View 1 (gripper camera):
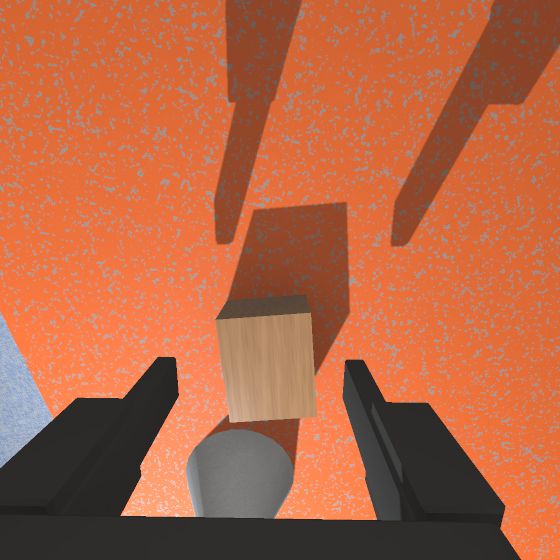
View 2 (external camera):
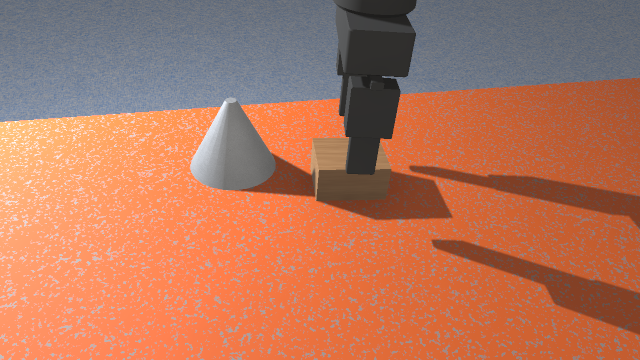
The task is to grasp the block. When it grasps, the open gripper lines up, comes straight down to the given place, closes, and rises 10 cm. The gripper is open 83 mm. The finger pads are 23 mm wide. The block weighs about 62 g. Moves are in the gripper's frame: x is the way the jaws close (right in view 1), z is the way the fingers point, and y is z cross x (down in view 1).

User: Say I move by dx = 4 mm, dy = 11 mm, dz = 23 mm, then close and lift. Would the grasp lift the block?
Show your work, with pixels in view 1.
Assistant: Open fingertips: (200, 371) and (341, 373)
Their height above the table: 21 mm
Way in: clear.
The fingers overlap it by 12 mm from their tips.
Width at the pads: 51 mm
Once gripped, the pads press on it about 5° from head-on.
Weight: about 62 g
Center of mass: (269, 355), 9 mm horizontally from the middle of where it's gripped
The pads can hold that.
Answer: Yes

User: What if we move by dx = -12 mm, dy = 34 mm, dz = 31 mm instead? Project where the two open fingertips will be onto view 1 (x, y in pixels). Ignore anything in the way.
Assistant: (179, 396) and (310, 398)
